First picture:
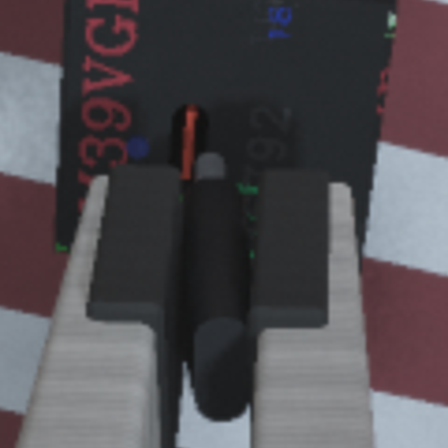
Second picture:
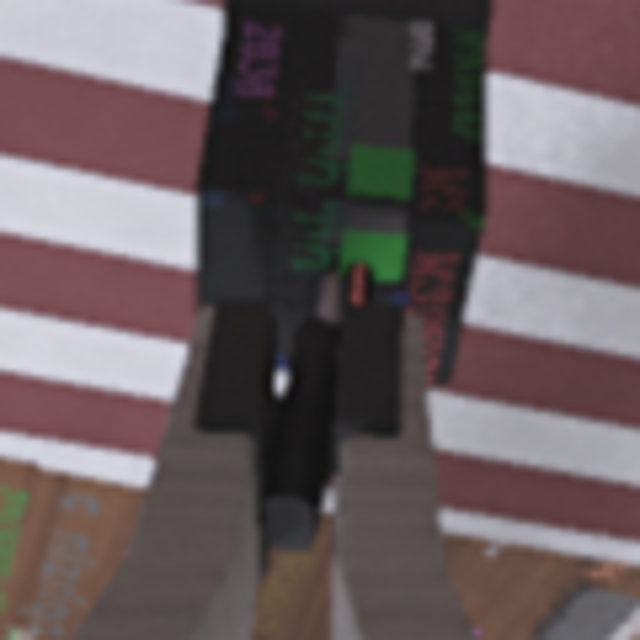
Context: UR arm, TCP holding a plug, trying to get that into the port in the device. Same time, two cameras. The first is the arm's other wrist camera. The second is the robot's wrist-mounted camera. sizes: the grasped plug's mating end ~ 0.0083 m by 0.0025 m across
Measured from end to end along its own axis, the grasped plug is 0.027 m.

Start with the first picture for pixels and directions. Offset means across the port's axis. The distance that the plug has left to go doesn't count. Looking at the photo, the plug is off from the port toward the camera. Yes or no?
No
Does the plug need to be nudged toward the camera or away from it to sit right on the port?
Toward it
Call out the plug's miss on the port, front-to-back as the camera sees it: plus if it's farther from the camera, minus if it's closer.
+2.1 mm
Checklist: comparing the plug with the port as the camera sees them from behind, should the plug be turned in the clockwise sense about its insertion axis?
Yes
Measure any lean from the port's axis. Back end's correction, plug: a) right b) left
b
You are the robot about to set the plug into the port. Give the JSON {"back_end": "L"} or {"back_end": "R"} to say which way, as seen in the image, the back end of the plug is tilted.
{"back_end": "R"}
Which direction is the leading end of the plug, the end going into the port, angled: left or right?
left
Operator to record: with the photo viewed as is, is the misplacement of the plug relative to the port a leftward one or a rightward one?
Rightward
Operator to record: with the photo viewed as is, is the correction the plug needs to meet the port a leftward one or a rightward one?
Leftward
